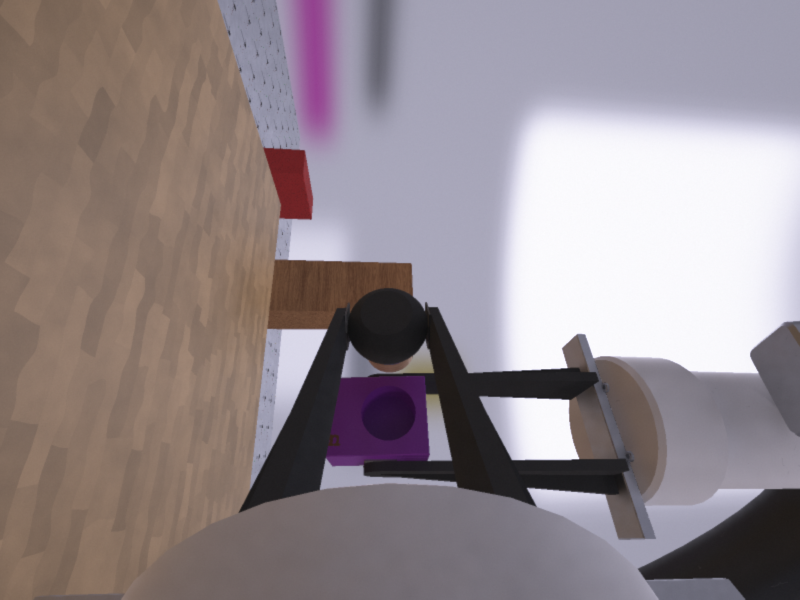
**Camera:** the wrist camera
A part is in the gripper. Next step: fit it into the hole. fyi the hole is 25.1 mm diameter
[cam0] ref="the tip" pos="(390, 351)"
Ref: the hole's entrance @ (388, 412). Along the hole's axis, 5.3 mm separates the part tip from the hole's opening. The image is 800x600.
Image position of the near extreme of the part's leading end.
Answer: (391, 372)

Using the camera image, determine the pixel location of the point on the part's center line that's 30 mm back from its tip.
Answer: (387, 319)

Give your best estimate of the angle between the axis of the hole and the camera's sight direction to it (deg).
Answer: 17 degrees

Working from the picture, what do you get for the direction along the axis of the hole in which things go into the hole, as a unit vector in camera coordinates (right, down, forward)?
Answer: [0.00, 0.56, 0.83]

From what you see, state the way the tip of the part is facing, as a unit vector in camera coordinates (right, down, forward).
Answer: [0.03, 0.57, 0.82]

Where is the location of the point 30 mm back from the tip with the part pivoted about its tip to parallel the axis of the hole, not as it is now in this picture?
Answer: (389, 320)

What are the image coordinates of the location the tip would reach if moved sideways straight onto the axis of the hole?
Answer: (388, 408)

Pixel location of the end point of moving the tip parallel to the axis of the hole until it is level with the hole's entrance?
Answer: (390, 355)

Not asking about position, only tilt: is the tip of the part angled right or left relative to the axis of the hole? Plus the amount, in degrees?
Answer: Right, 2 degrees

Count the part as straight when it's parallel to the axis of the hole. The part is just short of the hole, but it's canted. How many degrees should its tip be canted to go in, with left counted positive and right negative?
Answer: +2°

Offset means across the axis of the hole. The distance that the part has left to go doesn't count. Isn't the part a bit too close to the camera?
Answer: No

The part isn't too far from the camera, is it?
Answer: Yes, it is.
